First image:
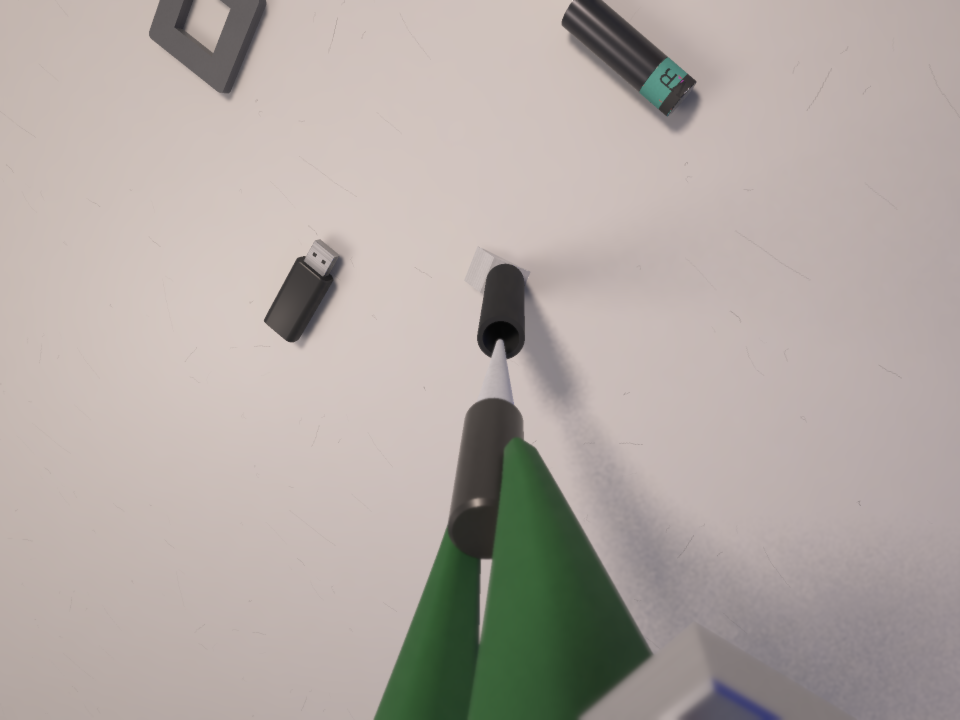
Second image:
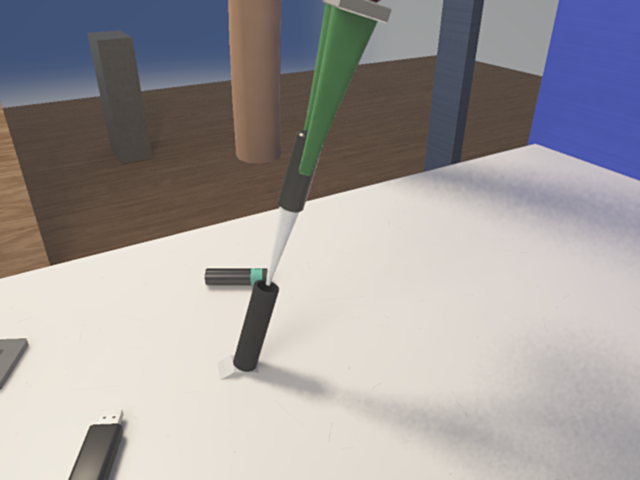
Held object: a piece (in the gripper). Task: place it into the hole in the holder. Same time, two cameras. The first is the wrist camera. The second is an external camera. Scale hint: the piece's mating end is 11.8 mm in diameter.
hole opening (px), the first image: [500, 338]
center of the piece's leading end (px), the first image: [500, 342]
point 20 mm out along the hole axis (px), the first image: [499, 363]
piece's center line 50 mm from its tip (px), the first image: [494, 418]
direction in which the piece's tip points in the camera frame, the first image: [0.06, -0.42, 0.91]
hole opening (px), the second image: [266, 286]
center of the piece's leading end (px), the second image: [268, 284]
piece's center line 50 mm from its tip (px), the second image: [289, 210]
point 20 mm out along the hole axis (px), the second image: [274, 258]
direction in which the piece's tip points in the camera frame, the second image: [-0.28, 0.87, 0.41]
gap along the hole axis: 2.3 mm
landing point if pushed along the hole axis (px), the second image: [267, 287]
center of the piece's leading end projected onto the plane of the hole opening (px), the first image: [500, 340]
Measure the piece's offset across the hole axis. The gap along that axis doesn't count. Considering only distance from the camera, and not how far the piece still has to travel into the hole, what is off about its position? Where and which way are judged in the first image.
It is too far from the camera
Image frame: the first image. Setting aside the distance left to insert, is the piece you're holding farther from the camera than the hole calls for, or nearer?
Farther
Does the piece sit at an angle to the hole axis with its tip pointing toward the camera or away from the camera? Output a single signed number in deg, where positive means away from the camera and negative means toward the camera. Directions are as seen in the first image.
0
